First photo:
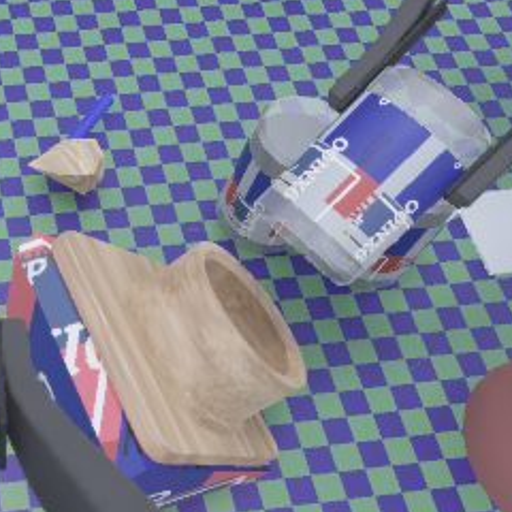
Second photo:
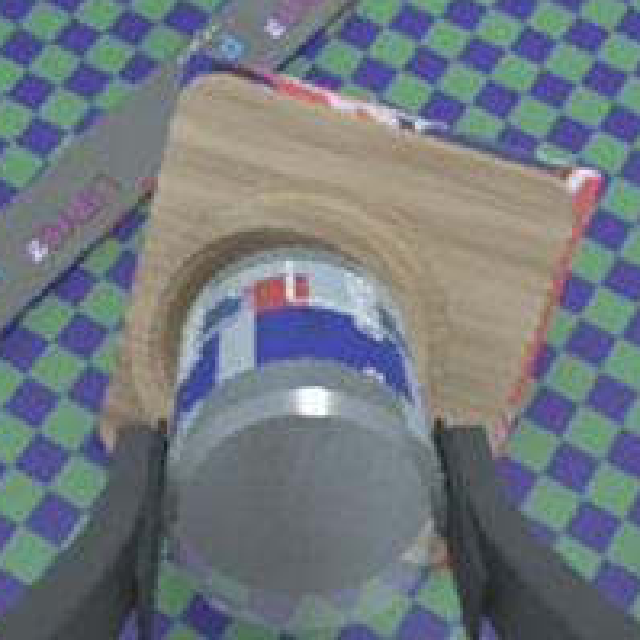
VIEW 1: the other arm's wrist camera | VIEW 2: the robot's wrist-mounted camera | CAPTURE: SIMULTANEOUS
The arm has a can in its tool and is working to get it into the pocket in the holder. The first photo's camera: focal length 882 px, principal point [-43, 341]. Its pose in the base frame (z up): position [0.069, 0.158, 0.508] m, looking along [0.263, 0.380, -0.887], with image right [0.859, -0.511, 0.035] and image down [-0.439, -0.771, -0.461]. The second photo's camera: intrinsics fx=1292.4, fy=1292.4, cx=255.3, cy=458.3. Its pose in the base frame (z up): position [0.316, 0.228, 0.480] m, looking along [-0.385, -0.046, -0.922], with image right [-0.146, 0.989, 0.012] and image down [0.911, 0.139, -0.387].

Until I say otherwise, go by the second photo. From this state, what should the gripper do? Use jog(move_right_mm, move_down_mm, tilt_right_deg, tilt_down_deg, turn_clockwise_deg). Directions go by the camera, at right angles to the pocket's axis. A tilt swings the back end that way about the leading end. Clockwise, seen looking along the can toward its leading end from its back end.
jog(-7.9, 7.4, -13, -11, 0)
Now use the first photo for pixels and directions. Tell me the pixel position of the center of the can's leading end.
[296, 248]
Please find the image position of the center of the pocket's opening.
[252, 312]
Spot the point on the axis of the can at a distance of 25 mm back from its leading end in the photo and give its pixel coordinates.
[366, 179]
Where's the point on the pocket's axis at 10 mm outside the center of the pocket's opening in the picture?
[282, 293]
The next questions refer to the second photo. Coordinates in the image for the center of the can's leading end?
[293, 348]
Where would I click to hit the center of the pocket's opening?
[273, 359]
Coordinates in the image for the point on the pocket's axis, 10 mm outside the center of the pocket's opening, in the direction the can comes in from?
[260, 373]
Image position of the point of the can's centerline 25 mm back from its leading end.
[298, 425]
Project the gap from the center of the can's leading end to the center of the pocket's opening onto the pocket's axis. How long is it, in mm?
21.8 mm
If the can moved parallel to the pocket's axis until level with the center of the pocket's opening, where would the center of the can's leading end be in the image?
[319, 318]
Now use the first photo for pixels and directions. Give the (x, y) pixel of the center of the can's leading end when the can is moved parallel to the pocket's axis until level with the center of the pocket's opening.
[230, 291]
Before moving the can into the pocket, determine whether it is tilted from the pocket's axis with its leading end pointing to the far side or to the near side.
near side
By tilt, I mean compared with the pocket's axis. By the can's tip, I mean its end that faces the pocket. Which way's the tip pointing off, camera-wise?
Toward the camera.
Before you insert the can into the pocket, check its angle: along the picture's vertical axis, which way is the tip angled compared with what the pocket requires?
Down
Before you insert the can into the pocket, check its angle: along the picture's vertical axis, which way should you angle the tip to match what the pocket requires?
Up
